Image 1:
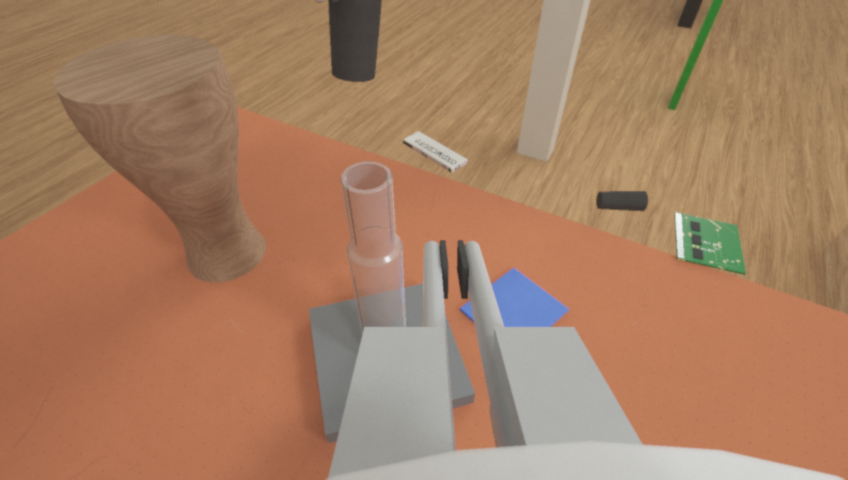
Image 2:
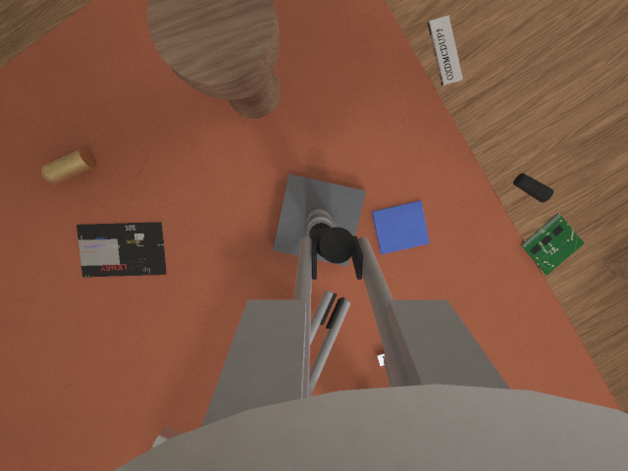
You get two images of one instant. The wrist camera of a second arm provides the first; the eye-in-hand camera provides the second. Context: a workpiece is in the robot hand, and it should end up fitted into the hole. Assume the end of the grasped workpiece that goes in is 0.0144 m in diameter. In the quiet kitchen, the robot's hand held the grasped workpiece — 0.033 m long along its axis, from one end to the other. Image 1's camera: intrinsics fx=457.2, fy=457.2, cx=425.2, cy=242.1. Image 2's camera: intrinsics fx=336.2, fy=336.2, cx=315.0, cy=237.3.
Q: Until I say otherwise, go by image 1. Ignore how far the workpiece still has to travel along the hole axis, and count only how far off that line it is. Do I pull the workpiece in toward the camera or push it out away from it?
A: Pull it in toward the camera, 1 mm.
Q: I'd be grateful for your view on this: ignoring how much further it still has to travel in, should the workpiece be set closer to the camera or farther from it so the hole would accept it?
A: closer
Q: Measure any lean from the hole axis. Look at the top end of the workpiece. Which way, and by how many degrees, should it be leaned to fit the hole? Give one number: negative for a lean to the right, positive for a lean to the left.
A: +8°
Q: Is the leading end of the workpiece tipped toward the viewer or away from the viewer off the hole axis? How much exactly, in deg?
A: 7 degrees toward
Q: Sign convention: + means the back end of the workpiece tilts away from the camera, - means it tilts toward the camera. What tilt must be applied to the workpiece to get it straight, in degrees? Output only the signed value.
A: -7
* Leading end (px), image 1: x=353, y=74
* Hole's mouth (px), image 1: x=366, y=176
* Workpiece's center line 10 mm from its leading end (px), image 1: x=354, y=39
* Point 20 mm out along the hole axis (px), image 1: x=360, y=127
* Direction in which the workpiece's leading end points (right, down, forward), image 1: [-0.12, 0.79, 0.61]
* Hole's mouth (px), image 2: x=321, y=235
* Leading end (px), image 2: x=322, y=241
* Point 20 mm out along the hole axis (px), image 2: x=321, y=239
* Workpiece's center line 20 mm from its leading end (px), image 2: x=330, y=243
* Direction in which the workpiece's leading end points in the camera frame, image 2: [-0.17, -0.04, 0.98]
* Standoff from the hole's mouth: 38 mm
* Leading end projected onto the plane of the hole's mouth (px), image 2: x=321, y=233
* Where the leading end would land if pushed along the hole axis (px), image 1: x=365, y=174
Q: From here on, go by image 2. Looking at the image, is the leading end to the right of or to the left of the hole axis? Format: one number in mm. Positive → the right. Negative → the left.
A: 0
